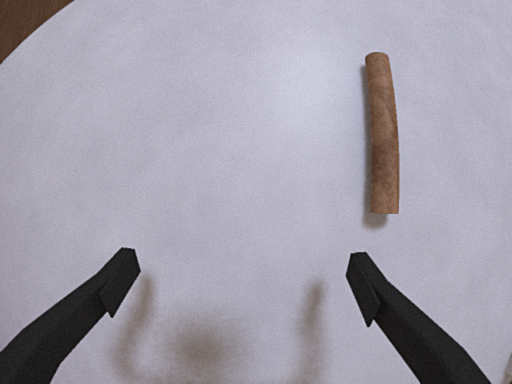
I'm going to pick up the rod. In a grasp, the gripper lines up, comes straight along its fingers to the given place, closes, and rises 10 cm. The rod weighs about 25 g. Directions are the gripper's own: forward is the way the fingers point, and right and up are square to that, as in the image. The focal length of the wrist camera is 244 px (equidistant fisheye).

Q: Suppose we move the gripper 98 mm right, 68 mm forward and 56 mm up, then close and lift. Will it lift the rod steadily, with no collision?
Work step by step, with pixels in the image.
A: Open fingertips: (308, 134) and (435, 145)
Their height above the table: 7 mm
Way in: clear.
The fingers overlap it by 19 mm from their tips.
Width at the pads: 21 mm
Once gripped, the pads press on it head-on.
Weight: about 25 g
Center of mass: (384, 127)
The pads can hold that.
Answer: Yes
